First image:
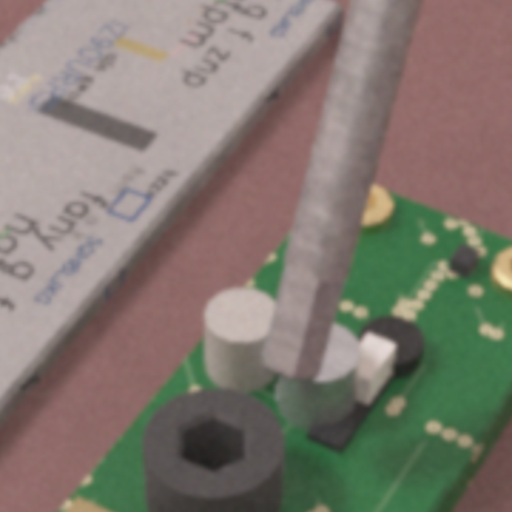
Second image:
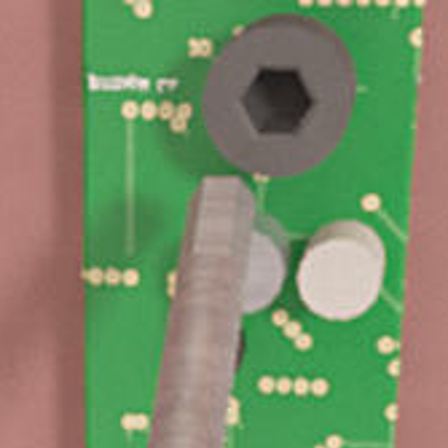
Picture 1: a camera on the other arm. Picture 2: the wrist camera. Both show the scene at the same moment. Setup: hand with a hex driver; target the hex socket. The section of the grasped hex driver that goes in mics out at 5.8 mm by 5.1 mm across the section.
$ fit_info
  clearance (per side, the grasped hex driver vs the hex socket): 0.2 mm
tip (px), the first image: (289, 368)
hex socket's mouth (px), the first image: (213, 441)
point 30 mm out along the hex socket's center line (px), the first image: (209, 197)
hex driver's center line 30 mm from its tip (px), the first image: (373, 50)
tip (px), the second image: (223, 197)
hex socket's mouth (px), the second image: (276, 103)
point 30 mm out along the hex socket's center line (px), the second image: (236, 175)
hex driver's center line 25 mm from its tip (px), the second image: (190, 409)
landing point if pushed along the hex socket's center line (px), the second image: (230, 184)
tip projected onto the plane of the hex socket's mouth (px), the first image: (288, 406)
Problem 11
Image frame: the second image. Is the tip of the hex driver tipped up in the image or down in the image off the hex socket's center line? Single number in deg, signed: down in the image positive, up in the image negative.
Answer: -28
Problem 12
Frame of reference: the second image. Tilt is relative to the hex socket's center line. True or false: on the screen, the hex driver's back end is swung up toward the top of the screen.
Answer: False
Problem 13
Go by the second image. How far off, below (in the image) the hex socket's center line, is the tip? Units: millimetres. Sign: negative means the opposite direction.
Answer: 7
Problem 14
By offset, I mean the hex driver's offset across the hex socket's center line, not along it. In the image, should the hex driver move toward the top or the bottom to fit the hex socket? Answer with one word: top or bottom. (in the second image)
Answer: top
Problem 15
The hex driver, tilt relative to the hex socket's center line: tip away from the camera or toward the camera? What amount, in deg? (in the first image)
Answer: toward, 25°
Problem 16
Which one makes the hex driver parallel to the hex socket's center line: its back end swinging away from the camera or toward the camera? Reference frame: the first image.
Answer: toward
